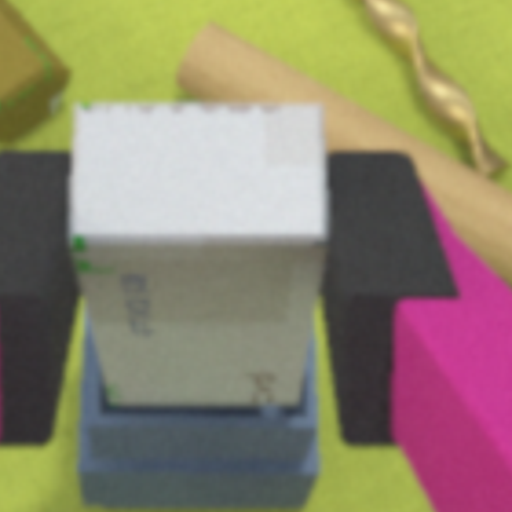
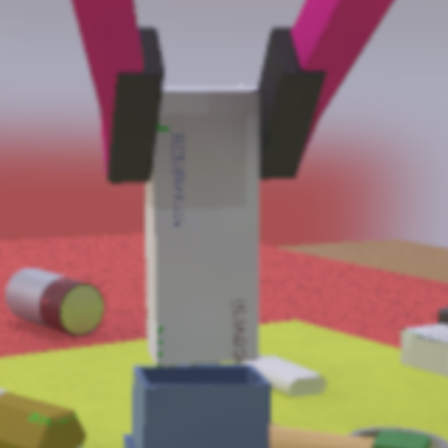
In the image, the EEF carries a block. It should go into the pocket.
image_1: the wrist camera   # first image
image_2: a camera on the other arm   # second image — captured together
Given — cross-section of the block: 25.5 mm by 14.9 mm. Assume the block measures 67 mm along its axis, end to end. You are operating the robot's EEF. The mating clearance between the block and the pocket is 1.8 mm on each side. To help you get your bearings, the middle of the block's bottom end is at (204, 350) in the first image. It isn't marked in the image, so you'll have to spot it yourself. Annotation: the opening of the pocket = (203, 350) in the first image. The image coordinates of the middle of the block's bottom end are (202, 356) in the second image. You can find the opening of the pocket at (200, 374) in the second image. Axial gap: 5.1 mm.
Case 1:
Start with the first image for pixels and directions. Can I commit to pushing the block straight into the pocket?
No. Swing the block's top 2° to the right and 2° further from the camera, pivoting on its tip. Move the block 1.5 mm further from the camera. Then slide it straight in.
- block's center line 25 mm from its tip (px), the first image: (202, 296)
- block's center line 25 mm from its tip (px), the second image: (201, 259)
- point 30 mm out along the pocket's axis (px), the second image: (204, 258)
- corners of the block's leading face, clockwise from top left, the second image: (150, 352), (243, 346), (255, 360), (158, 367)
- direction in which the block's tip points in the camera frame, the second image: [0.00, 0.98, 0.19]
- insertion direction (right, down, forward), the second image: [-0.03, 0.99, 0.15]
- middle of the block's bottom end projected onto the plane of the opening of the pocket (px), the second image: (201, 376)
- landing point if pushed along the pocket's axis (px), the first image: (203, 361)
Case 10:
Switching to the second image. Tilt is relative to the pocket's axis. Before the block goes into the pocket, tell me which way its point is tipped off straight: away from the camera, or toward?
Away
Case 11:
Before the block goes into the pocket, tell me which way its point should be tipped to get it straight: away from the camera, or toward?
Toward
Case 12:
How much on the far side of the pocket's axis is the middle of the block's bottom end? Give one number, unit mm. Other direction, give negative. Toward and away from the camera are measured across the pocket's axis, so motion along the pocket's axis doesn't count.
-1.4
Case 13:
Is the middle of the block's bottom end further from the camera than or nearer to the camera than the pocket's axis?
nearer
